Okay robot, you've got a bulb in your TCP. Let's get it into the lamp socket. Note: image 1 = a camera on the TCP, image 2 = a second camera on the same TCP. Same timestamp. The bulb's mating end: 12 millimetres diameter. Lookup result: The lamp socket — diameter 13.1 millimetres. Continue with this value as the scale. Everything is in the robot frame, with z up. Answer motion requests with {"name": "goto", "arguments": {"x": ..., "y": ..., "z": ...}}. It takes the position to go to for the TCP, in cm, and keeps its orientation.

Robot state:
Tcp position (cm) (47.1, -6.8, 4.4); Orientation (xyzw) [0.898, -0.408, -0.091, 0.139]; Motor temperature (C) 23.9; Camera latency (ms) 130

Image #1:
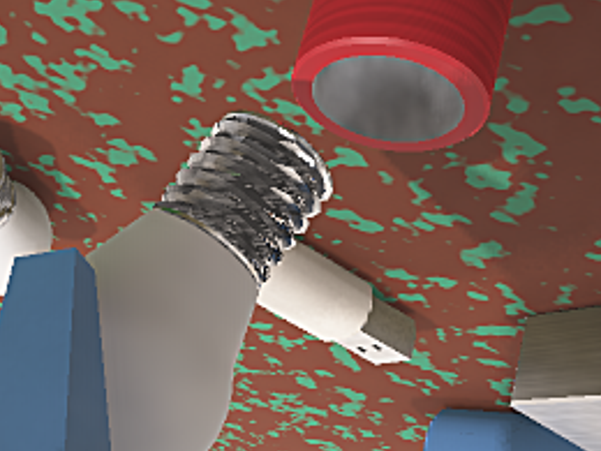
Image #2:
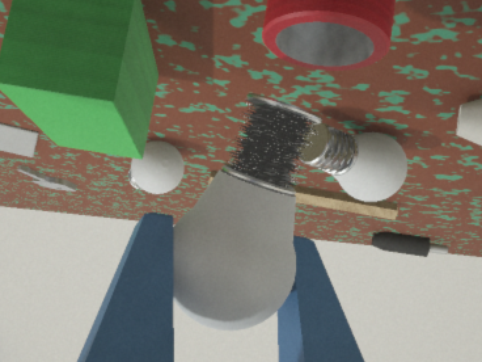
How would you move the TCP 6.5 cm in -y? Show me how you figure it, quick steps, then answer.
Now at (47.1, -6.8, 4.4)
Move by (0.0, -6.5, 0.0)
x: 47.1 + 0.0 = 47.1
y: -6.8 - 6.5 = -13.3
z: 4.4 + 0.0 = 4.4
Final answer: {"name": "goto", "arguments": {"x": 47.1, "y": -13.3, "z": 4.4}}
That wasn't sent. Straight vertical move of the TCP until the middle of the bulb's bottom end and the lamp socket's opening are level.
{"name": "goto", "arguments": {"x": 47.1, "y": -6.8, "z": 3.7}}
